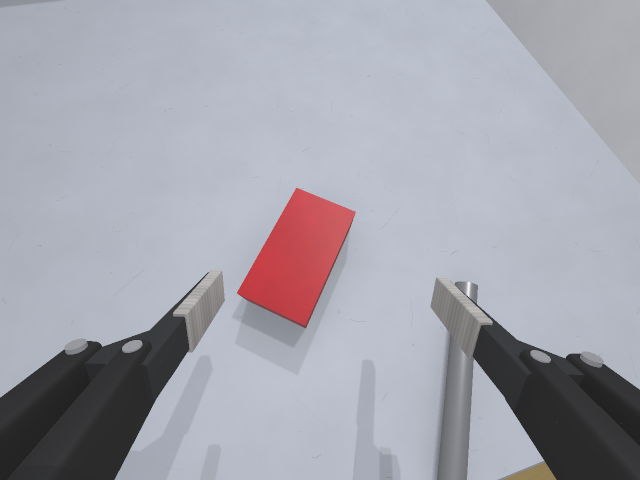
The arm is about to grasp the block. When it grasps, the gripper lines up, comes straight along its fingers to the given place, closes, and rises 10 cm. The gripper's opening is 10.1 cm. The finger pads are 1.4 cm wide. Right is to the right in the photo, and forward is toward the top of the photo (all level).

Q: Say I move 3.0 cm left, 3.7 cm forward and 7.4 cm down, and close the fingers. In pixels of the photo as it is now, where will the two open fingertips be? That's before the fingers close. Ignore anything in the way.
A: [221, 257] and [348, 262]

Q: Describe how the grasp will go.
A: It's held firmly, and lifts cleanly.
